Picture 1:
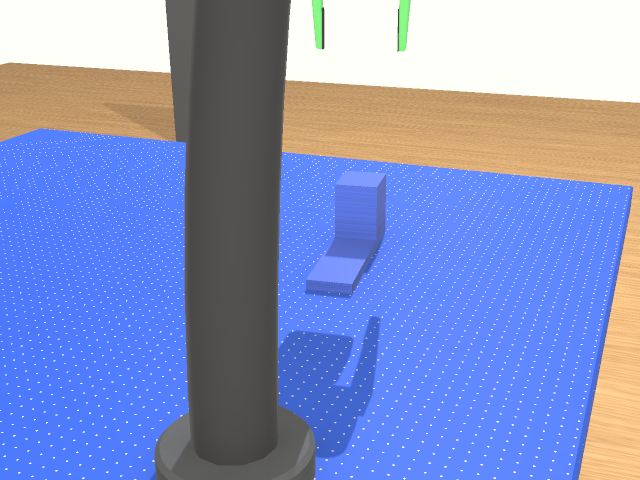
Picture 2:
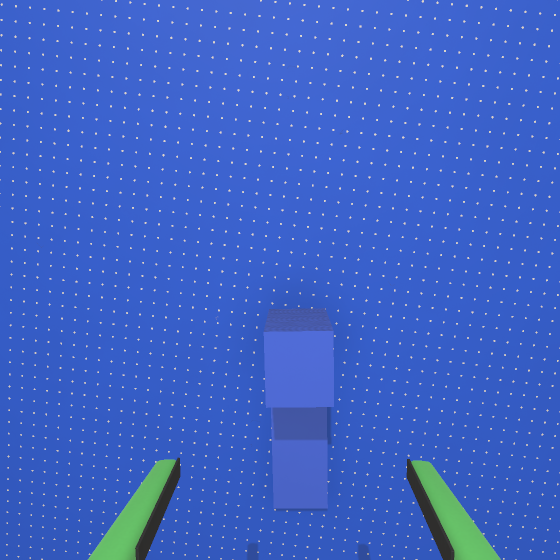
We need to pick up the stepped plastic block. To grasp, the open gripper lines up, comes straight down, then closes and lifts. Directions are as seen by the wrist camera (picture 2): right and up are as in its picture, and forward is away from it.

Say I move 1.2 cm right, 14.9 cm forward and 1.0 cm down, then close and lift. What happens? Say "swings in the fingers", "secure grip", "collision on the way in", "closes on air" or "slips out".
secure grip
